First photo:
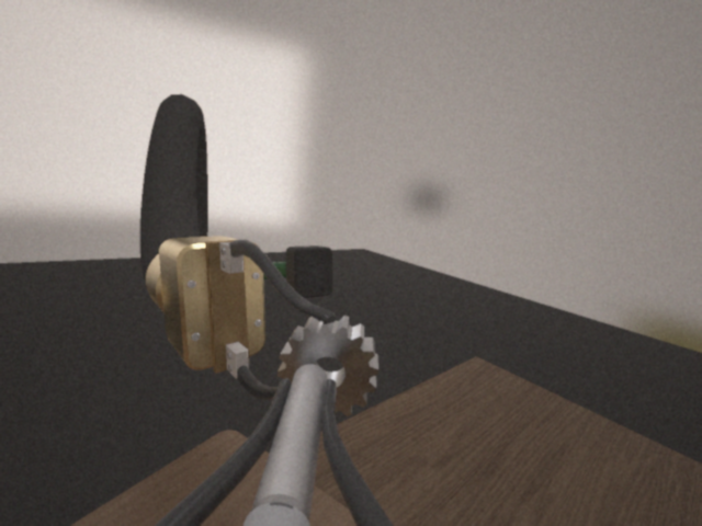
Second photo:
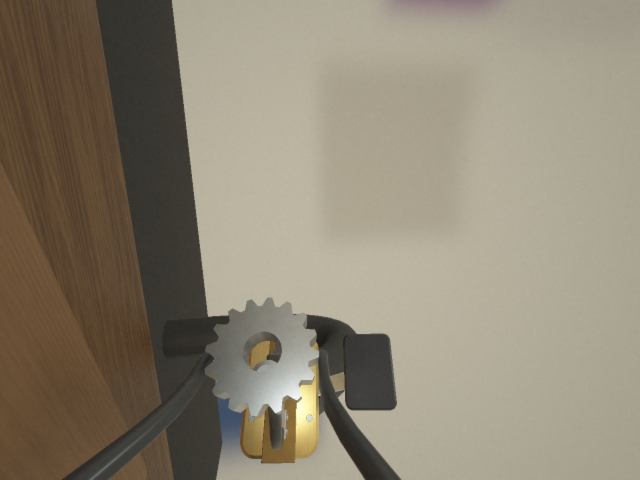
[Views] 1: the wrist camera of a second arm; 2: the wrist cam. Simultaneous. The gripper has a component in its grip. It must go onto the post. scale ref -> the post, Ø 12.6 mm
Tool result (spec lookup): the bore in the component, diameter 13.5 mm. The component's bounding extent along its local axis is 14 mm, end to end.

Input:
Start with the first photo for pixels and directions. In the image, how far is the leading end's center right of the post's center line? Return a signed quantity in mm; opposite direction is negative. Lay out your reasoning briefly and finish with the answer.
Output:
Leading end at (327, 373), post at (311, 377)
Gap along the axis ≈ 3.1 mm
Pushed straight on, it lands at (327, 377)
Its miss has a component of 15.6 px right
Scale that way ≈ 2.64 px/mm
Offset = 15.6 / 2.64 = 5.9 mm
Final answer: 5.9

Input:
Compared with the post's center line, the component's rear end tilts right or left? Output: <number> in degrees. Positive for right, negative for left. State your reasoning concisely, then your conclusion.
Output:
Leading end at (327, 373)
10 mm back along its center line: (330, 361)
If it were straight, that would be at (329, 360)
The difference has a component of 1.2 px right
At about 2.4 px/mm, that's 1.2 / 2.4 = 0.5 mm
Its rear end leans asin(0.5 / 10) = 3° that way, so its leading end points left
Final answer: 3

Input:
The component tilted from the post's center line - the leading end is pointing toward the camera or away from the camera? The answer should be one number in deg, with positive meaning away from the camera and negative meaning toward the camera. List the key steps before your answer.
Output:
Leading end at (327, 373)
10 mm back along its center line: (330, 361)
If it were straight, that would be at (329, 360)
The difference has a component of 0.5 px away from the camera
At about 2.22 px/mm, that's 0.5 / 2.22 = 0.2 mm
Its rear end leans asin(0.2 / 10) = 1° that way, so its leading end points toward the camera
Final answer: -1
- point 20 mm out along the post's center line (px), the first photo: (316, 353)
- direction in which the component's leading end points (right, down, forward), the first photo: [-0.05, 0.16, -0.99]
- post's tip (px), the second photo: (266, 376)
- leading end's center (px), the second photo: (266, 358)
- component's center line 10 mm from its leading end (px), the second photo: (263, 353)
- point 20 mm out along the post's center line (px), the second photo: (261, 370)
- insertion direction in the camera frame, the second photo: [-0.07, 0.48, 0.88]
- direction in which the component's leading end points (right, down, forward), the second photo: [-0.04, 0.52, 0.85]
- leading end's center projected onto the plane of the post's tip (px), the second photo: (267, 359)
